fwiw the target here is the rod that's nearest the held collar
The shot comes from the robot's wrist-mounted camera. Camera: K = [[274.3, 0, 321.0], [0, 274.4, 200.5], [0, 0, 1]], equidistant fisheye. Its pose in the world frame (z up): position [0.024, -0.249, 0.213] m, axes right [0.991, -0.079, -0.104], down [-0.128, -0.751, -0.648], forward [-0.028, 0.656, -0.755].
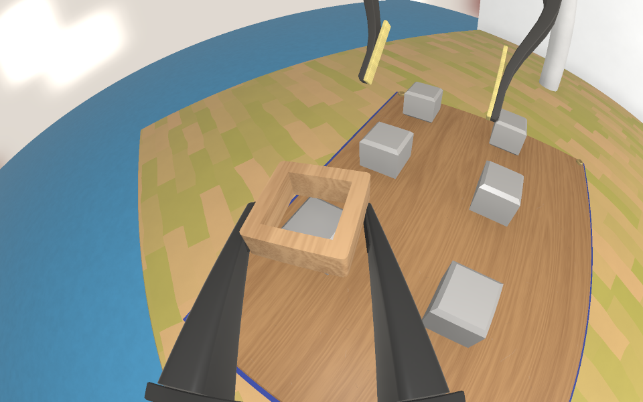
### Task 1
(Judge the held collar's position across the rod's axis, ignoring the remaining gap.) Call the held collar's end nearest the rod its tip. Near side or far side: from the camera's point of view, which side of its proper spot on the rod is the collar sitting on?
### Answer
Near side

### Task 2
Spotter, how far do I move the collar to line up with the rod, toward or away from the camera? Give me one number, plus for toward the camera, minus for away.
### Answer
-1.6 mm

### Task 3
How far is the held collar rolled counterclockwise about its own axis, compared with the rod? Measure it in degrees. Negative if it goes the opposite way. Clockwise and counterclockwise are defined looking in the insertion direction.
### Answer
17

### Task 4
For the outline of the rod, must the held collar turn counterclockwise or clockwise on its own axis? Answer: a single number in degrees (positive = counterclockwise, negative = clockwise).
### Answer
-17

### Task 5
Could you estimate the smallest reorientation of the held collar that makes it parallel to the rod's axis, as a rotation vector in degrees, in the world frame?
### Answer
[0, 0, 0]
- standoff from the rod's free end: 0.1 mm

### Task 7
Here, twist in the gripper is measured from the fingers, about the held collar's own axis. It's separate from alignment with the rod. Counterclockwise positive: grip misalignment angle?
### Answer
-18°

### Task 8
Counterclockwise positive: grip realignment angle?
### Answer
+18°

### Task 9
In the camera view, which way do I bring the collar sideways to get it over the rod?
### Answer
To the right

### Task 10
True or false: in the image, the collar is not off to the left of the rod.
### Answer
False
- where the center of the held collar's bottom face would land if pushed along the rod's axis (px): (312, 224)

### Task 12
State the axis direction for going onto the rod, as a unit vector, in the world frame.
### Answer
[0.00, 0.00, -1.00]

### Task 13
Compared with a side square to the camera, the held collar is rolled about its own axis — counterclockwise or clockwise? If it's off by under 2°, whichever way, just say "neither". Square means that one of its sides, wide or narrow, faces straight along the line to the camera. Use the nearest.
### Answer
clockwise

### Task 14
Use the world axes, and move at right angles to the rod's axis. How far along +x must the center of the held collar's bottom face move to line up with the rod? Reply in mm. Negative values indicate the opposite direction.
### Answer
1.9
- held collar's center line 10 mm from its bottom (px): (309, 209)
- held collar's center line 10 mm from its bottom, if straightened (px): (309, 209)
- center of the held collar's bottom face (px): (312, 223)
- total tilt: 0°
